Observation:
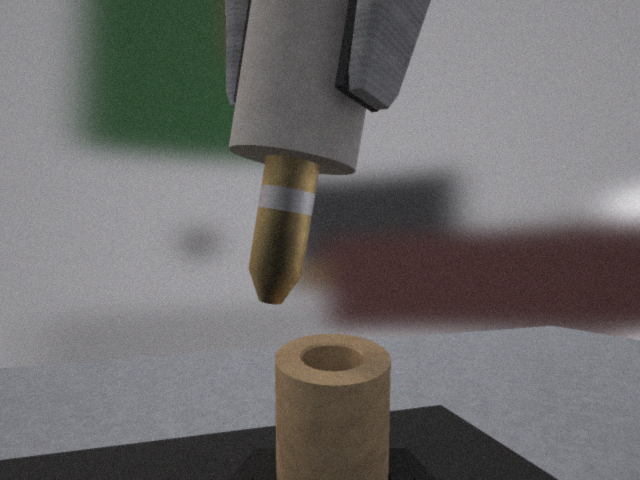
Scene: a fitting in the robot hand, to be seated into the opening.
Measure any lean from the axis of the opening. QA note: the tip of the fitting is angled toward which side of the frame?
Left
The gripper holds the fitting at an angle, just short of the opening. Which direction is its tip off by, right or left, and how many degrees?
Left, 10 degrees
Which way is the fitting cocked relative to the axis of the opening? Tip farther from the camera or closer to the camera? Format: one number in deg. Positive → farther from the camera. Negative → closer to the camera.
-4
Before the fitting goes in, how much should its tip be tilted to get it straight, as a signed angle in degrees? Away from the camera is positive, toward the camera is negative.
+4°
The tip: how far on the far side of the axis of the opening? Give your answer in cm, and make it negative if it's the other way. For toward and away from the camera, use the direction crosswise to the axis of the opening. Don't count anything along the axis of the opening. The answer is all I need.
0.09
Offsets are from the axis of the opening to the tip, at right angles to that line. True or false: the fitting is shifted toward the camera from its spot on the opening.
False
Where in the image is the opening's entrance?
x=332, y=355
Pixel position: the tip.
x=270, y=301
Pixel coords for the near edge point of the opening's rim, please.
x=335, y=370
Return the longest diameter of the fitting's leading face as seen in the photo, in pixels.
24 px
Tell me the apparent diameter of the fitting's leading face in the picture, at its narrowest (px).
6 px
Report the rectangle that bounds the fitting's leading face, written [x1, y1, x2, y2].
[258, 298, 282, 304]
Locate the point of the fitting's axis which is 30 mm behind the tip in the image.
x=310, y=54
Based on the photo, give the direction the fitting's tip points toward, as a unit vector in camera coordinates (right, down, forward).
[-0.16, 0.99, 0.04]
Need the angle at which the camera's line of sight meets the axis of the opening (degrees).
65 deg
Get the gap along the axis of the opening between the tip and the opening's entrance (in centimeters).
0.67 cm
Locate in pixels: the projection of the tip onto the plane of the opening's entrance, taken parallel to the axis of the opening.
x=271, y=353
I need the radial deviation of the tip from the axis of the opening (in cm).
0.76 cm
